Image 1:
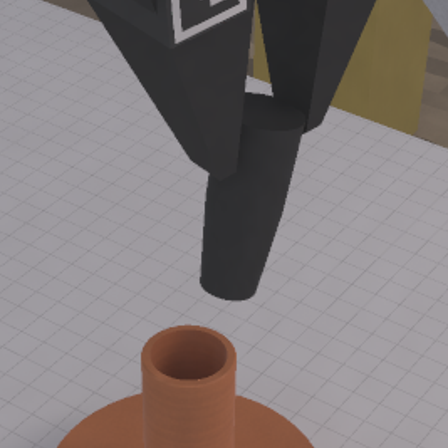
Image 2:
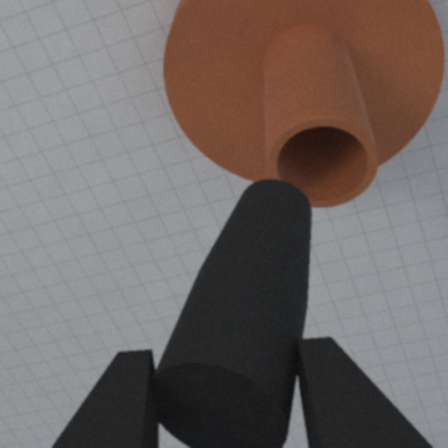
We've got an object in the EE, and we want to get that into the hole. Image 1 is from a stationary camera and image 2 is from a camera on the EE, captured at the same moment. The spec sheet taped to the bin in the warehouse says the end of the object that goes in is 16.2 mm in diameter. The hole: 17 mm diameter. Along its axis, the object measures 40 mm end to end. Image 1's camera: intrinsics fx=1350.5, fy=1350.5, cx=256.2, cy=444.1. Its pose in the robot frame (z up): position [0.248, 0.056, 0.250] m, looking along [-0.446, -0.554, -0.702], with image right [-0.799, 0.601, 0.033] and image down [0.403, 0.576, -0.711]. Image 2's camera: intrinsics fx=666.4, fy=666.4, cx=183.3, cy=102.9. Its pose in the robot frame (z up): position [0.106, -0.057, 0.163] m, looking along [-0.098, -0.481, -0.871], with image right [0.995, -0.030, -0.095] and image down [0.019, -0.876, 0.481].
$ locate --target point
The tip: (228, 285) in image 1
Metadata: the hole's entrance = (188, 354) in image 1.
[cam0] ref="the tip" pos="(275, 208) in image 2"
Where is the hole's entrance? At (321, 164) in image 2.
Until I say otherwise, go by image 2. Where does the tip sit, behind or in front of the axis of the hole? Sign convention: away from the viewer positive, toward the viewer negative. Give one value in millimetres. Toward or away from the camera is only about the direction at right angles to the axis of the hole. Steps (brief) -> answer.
Image 2: tip at (275, 208), hole at (321, 164)
Image 1: tip at (228, 285), hole at (188, 354)
Let g be the gap along the axis, d the offset away from image 2's camera, and s the offset to the right in image 2
s ≈ -8.8 mm
In image 2 it looks 6.3 mm out along the axis: 0.56 g + 0.82 d + 0.05 s = 6.3
In image 1 it looks 8.4 mm across the axis (right is positive): -0.67 d - 0.74 s = 8.4
Solving: g = 16.2 mm, d = -2.8 mm
So: -2.8
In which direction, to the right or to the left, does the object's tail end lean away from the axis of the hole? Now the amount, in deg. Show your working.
Tip at (275, 208)
30 mm back along its center line: (234, 349)
If it were straight, that would be at (281, 353)
The difference has a component of 46.2 px to the left
At about 7.72 px/mm, that's 46.2 / 7.72 = 6.0 mm
Its tail end leans asin(6.0 / 30) = 12° that way, so its tip points to the right
So: Left, 12°
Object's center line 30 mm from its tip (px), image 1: (253, 157)
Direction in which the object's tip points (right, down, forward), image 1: [-0.18, 0.79, 0.59]
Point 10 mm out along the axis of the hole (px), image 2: (326, 196)
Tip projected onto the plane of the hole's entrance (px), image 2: (273, 156)
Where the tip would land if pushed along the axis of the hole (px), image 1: (226, 342)
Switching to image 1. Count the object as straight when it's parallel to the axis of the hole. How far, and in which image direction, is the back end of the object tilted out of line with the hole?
9° to the right
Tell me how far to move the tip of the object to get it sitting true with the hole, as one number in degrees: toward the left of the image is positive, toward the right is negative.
-9°
